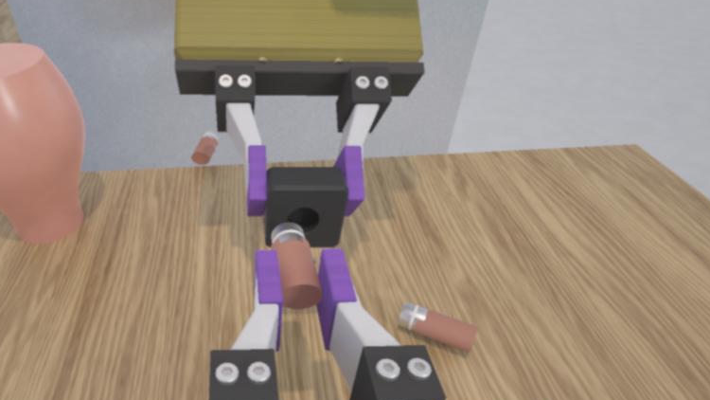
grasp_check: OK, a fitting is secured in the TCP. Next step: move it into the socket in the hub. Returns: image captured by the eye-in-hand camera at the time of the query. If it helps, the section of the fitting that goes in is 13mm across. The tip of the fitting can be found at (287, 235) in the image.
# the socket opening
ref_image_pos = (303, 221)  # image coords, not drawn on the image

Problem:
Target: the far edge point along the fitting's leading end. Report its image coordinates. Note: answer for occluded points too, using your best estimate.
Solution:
(289, 246)

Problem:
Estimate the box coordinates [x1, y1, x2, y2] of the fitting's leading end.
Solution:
[271, 222, 302, 247]

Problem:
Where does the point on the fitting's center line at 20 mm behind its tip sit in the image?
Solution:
(294, 267)

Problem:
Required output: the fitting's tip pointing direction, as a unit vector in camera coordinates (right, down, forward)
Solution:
[-0.07, -0.61, 0.79]

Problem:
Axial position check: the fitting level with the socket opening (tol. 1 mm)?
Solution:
no

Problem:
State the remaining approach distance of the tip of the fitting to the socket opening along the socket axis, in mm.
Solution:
10.1 mm

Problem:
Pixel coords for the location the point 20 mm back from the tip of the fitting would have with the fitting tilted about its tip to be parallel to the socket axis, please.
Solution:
(292, 268)

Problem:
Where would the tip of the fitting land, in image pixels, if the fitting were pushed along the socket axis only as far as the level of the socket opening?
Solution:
(284, 220)

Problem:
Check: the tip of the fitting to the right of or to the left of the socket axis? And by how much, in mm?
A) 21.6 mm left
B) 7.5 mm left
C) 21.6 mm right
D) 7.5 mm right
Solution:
B

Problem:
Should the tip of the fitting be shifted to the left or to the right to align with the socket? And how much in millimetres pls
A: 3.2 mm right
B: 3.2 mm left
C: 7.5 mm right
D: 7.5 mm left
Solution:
C

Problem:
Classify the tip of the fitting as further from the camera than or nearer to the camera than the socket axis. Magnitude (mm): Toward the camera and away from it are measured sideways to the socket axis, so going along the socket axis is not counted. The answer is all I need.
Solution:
nearer, 2.3 mm

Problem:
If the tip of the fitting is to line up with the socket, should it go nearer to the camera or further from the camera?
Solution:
further

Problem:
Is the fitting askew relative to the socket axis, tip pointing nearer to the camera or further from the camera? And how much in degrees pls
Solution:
further, 2°

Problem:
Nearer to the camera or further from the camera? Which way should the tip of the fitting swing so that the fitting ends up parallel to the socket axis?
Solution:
nearer

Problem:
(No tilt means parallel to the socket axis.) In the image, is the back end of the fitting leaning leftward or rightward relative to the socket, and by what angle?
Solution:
Rightward, 2°

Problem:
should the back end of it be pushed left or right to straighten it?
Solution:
left
